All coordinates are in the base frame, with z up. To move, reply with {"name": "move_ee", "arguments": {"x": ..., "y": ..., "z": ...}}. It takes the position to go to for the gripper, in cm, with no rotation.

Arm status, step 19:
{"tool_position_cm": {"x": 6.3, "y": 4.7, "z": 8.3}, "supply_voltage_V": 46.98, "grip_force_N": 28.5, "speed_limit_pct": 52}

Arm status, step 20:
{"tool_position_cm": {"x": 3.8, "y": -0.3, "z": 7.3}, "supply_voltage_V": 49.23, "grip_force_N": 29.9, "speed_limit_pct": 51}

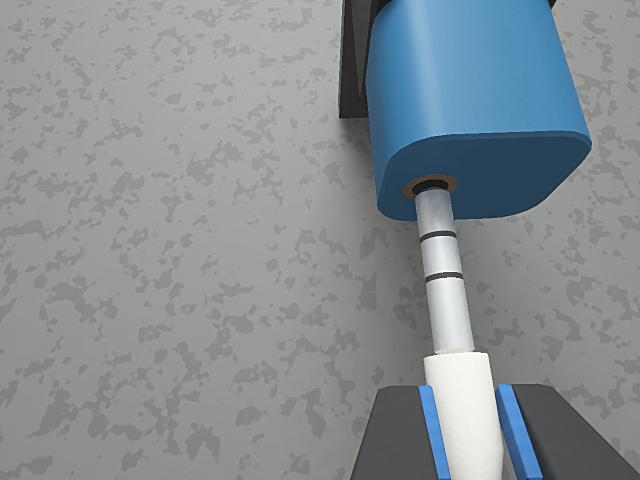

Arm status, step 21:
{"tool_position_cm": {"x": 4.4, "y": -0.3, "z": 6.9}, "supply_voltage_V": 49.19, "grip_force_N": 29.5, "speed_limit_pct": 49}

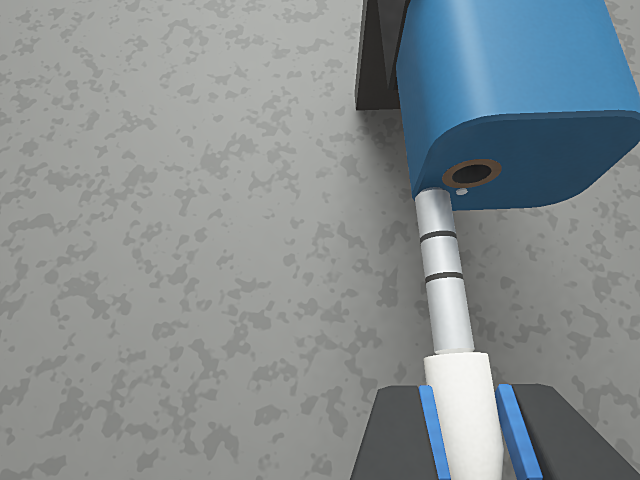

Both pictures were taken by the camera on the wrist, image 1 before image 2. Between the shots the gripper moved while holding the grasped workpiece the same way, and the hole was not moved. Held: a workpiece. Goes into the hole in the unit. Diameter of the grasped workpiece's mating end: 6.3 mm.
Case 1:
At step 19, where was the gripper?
{"x": 6.3, "y": 4.7, "z": 8.3}
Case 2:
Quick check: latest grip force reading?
29.5 N
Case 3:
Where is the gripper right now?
{"x": 4.4, "y": -0.3, "z": 6.9}
